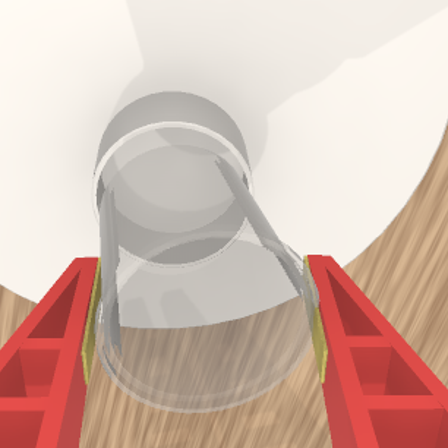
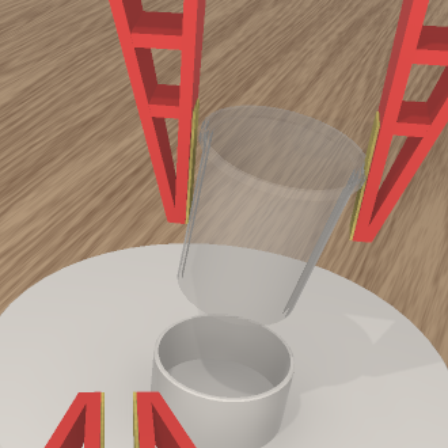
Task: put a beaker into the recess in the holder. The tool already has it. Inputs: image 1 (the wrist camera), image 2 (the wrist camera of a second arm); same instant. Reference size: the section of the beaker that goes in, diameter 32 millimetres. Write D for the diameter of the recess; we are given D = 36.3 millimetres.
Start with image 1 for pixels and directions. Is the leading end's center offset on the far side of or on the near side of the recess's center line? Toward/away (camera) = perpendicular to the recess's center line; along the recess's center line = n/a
near side
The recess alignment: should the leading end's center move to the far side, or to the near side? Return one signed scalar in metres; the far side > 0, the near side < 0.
0.006
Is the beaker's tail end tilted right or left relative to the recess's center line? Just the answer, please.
right
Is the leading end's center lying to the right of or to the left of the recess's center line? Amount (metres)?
0.000 m
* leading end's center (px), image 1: [174, 213]
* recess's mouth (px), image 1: [172, 199]
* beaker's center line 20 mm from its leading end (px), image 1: [189, 264]
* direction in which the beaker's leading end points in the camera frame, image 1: [-0.15, -0.55, 0.82]
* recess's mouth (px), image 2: [224, 354]
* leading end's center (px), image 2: [236, 286]
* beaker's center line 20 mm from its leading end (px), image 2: [258, 222]
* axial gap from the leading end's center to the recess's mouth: 0.018 m
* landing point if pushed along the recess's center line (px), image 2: [227, 341]
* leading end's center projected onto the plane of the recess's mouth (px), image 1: [173, 176]
